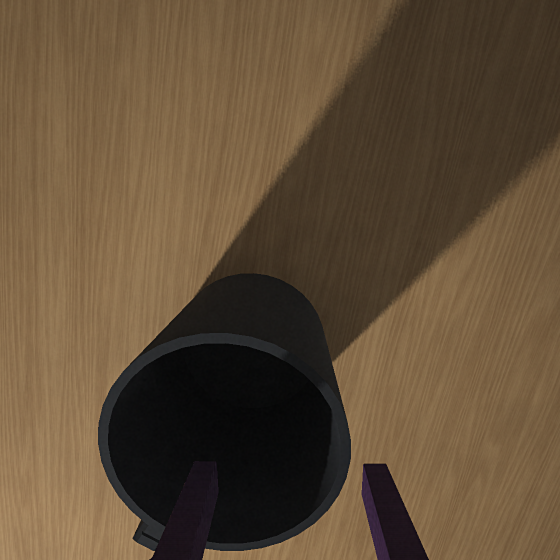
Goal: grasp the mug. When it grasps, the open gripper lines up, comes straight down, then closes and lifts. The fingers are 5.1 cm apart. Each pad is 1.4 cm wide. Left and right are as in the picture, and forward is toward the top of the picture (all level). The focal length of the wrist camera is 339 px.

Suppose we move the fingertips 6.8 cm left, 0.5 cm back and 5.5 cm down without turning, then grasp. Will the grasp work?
Yes.

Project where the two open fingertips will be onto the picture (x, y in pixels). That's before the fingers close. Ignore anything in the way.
(110, 397) and (207, 398)
